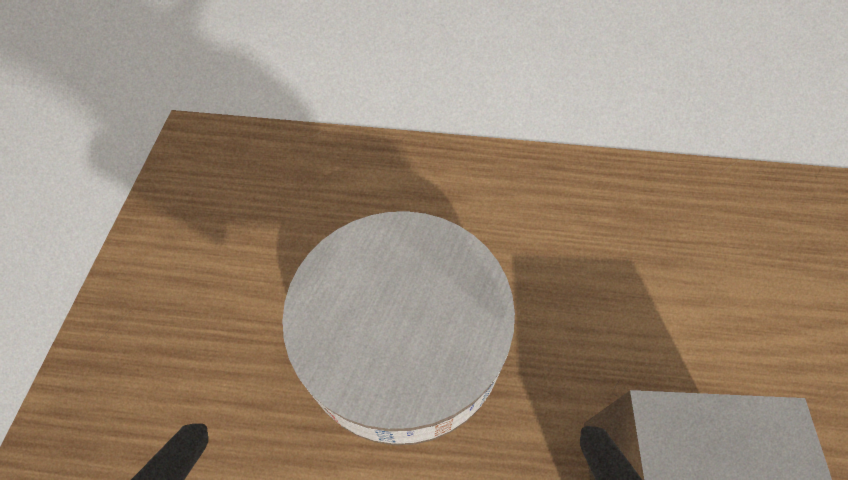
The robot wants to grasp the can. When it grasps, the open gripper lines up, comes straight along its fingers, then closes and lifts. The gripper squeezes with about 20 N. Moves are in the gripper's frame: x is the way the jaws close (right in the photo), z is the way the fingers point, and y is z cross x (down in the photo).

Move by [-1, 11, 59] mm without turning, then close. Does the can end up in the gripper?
Yes.

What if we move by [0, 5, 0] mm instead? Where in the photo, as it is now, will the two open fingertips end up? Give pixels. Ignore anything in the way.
[210, 451] and [578, 454]

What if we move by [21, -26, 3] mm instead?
[288, 334] and [672, 337]

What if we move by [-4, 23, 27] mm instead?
[238, 445] and [535, 447]

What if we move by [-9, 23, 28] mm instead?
[223, 442] and [520, 444]
